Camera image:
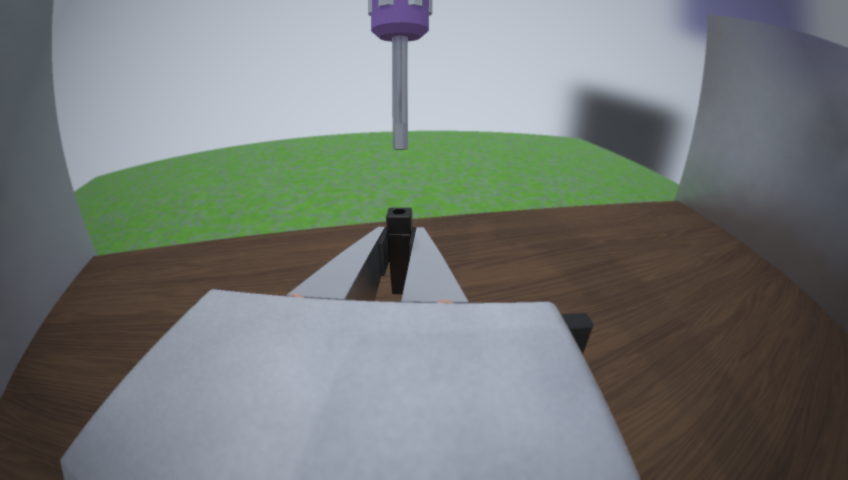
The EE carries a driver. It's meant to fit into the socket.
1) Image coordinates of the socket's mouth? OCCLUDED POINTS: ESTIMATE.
(399, 211)

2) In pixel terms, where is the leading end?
(400, 149)

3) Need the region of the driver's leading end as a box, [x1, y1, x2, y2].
[393, 148, 407, 150]

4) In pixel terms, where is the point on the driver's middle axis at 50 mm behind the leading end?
(400, 21)

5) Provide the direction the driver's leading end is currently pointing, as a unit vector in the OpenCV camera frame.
[0.00, 0.92, 0.39]

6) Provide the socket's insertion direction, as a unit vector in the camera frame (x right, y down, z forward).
[0.01, 0.86, 0.50]

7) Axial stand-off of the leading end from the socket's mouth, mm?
26.1 mm

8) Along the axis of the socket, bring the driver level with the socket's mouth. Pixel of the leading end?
(402, 211)

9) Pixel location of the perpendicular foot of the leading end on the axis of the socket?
(396, 149)

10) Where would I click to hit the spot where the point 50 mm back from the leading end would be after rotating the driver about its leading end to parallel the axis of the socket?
(397, 18)

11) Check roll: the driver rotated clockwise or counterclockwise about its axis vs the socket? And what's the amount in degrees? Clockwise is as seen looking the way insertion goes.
Hard to tell from this view: somewhere between 18° clockwise and 13° counterclockwise. A closer look or another angle would help.

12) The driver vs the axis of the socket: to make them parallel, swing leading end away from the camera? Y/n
Yes

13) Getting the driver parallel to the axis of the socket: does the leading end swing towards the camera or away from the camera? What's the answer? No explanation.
Away

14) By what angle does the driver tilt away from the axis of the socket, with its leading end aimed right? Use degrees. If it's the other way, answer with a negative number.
-1

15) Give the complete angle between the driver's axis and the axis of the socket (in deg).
7°
